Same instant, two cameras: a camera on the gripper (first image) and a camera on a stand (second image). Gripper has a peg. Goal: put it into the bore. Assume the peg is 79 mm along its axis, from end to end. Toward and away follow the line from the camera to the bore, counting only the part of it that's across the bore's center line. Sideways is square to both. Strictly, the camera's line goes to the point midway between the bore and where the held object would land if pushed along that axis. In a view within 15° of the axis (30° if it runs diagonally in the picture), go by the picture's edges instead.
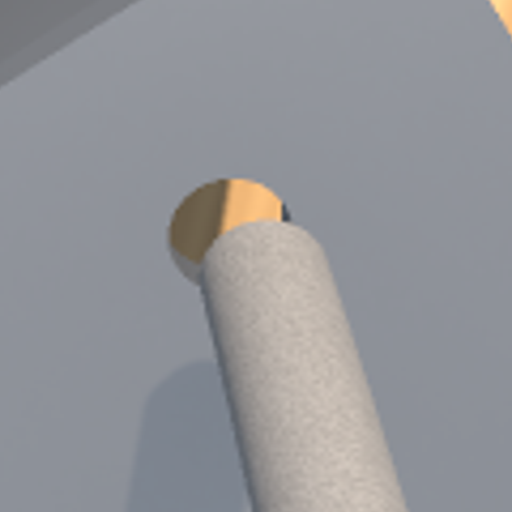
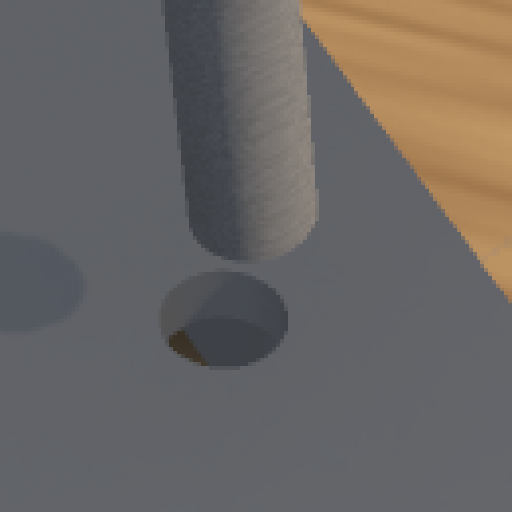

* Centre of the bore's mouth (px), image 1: [230, 236]
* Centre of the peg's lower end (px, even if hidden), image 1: [262, 268]
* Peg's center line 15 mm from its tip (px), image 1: [297, 394]
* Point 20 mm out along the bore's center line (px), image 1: [279, 366]
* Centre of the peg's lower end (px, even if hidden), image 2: [254, 225]
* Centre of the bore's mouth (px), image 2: [223, 319]
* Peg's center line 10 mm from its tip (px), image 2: [242, 109]
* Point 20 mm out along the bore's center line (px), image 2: [229, 97]
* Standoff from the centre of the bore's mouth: 9.5 mm
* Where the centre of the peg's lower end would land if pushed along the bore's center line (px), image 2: [250, 327]
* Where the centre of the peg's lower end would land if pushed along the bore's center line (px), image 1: [239, 211]
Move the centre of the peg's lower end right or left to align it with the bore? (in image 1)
Left
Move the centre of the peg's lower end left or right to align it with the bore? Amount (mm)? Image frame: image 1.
1.2 mm left
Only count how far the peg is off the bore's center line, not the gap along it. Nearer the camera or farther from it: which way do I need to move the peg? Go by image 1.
Farther from it.
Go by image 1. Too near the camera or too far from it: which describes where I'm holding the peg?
Too near the camera.
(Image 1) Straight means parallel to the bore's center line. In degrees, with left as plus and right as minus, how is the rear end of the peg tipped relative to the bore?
+2.8°
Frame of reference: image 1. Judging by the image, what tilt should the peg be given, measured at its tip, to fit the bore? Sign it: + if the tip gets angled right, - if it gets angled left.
-2.8°
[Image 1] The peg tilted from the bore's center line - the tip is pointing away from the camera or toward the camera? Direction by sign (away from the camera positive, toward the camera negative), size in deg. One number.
-5.1
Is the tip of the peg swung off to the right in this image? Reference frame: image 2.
Yes.
